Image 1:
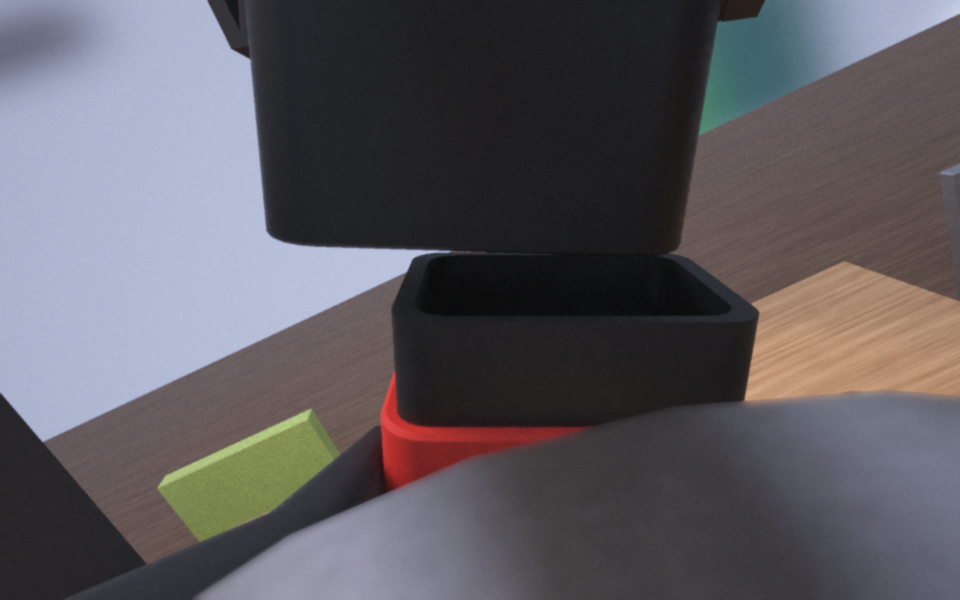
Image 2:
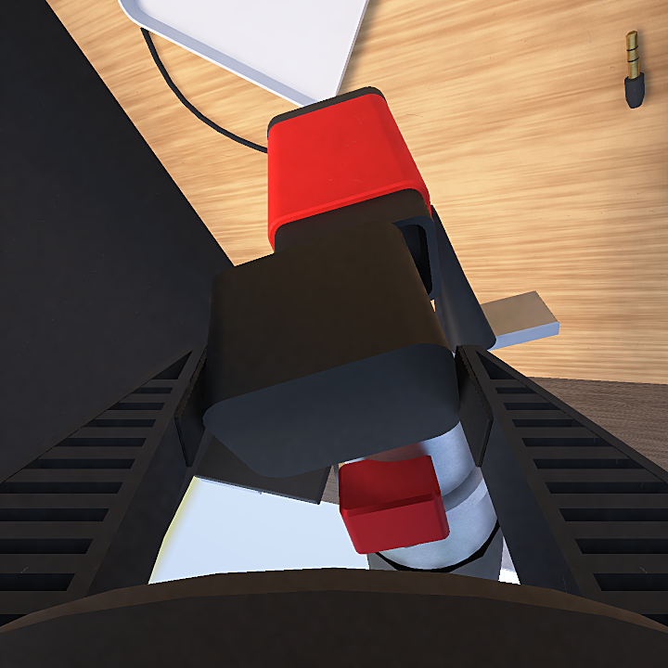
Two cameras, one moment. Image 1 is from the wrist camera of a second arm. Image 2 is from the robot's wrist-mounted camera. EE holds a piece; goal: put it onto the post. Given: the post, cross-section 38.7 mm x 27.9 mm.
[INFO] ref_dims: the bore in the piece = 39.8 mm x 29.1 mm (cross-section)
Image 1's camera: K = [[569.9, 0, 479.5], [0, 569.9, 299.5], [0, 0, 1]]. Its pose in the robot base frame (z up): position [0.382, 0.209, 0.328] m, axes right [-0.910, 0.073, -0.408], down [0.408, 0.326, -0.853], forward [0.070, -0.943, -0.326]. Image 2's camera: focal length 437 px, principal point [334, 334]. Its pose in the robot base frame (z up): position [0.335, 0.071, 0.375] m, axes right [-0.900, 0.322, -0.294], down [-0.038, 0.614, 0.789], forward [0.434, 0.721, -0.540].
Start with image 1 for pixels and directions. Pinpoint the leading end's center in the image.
[474, 216]
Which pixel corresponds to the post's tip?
[561, 280]
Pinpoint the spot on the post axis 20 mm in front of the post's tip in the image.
[569, 107]
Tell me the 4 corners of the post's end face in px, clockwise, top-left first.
[415, 252], [681, 252], [775, 321], [385, 321]
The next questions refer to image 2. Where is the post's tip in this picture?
[362, 279]
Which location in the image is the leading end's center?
[319, 298]
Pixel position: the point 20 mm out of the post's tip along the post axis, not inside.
[375, 338]
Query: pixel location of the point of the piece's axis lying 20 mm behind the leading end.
[331, 365]
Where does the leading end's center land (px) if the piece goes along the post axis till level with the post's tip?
[317, 278]
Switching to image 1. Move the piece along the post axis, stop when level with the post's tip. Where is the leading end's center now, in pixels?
[474, 271]
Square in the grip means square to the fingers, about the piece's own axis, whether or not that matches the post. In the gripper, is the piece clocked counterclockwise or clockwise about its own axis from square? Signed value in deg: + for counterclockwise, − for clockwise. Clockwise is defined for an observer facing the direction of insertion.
16
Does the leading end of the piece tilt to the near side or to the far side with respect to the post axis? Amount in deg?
1 degree to the far side
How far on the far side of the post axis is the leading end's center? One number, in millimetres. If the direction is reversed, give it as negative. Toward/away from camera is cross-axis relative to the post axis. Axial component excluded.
3.2
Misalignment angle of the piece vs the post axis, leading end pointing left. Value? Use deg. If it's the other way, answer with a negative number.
2
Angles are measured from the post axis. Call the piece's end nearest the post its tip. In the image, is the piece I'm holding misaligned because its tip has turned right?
No
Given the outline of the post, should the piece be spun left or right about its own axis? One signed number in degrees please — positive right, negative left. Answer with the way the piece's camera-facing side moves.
-2
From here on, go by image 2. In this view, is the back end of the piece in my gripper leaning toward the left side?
No
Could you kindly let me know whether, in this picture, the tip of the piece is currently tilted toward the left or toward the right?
The tip is tilted toward the left.
